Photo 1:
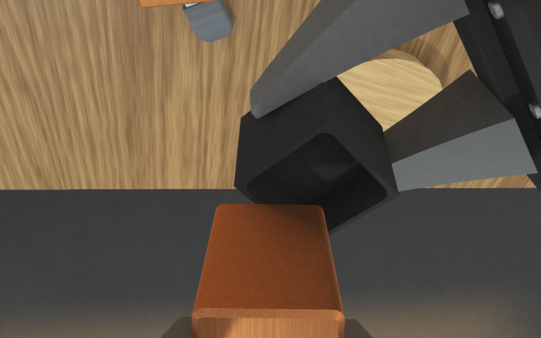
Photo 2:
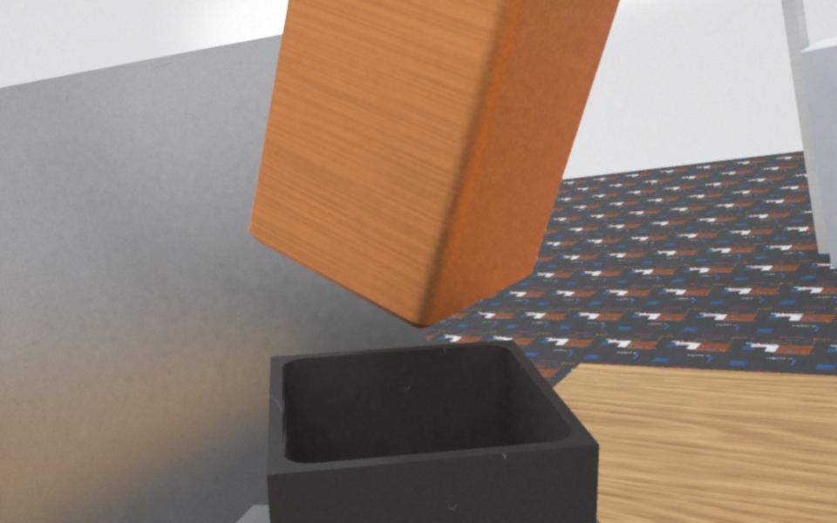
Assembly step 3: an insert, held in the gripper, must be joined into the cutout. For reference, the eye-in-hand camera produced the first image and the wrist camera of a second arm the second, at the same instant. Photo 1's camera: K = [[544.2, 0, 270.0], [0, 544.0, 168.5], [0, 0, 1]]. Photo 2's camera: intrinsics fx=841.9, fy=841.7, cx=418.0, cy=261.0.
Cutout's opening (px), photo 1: (316, 190)
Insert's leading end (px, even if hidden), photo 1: (269, 249)
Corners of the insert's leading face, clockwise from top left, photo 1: (220, 205), (319, 207), (314, 291), (222, 289)
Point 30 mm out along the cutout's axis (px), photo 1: (323, 274)
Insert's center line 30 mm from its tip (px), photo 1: (268, 316)
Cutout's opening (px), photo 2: (412, 394)
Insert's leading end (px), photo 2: (394, 259)
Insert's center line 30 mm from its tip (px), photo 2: (450, 34)
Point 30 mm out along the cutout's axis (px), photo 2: (406, 135)
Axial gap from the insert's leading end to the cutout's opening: 12.2 mm
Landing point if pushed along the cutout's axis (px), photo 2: (396, 345)
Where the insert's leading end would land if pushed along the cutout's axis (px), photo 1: (269, 218)
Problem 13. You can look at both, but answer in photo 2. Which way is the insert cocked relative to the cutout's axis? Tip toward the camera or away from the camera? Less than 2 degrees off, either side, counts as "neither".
Away
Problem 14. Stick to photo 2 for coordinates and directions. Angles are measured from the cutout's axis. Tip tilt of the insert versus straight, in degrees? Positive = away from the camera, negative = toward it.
+11°
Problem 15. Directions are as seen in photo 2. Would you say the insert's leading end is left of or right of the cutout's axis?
Left
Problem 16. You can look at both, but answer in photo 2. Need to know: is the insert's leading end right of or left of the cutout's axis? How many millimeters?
Left, 1.9 mm
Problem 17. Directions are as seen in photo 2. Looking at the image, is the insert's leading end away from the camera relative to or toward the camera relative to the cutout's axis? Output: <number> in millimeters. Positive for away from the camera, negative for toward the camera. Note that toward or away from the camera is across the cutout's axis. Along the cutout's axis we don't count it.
17.1
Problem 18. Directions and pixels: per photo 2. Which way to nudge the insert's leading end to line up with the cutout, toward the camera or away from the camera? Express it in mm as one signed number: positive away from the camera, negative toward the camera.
-17.1
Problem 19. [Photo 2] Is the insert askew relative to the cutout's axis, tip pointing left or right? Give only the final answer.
Left
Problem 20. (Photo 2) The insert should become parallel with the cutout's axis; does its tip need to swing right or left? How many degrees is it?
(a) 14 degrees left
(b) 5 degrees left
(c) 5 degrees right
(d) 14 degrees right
d
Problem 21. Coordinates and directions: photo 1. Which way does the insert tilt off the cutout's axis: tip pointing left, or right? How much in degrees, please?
Left, 1 degree
